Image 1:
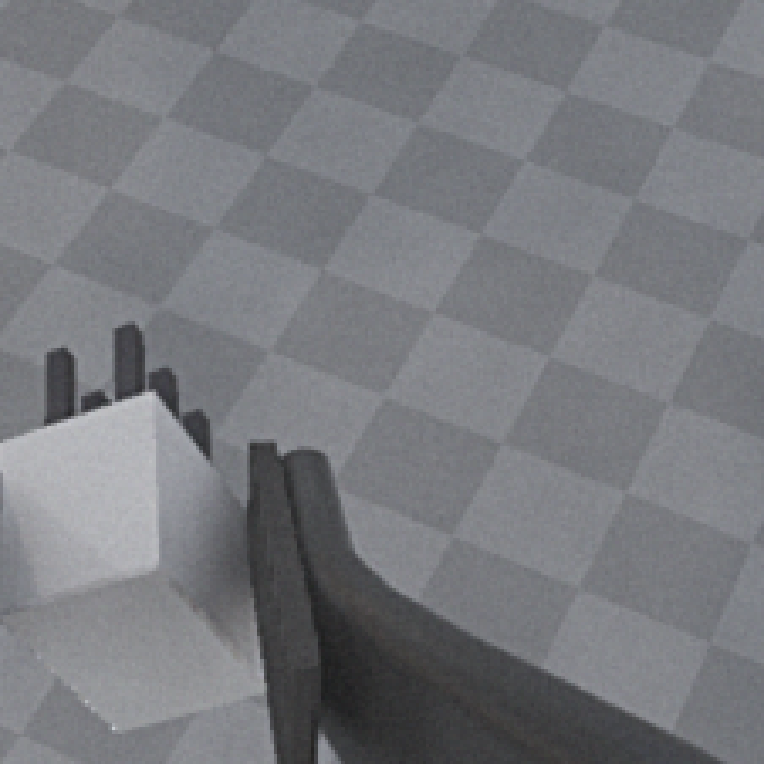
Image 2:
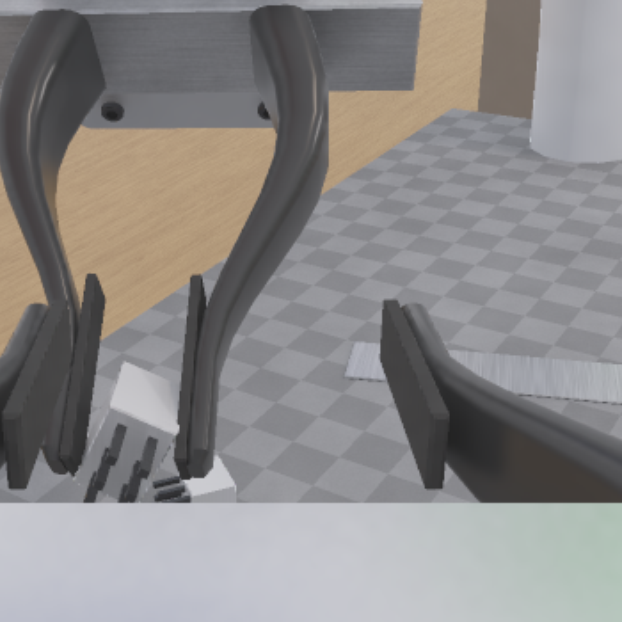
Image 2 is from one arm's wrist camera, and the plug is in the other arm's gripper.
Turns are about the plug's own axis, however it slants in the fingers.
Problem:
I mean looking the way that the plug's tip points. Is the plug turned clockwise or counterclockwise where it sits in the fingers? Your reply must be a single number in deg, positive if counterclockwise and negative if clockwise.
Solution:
27

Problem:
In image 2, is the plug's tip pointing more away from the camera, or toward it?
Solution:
toward

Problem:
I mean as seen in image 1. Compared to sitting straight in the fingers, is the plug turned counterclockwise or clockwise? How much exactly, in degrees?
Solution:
counterclockwise, 27 degrees

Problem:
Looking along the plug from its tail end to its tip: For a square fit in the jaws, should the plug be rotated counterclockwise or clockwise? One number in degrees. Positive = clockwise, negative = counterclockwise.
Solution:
27

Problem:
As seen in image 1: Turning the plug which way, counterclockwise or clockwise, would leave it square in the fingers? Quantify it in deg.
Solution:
clockwise, 27 degrees
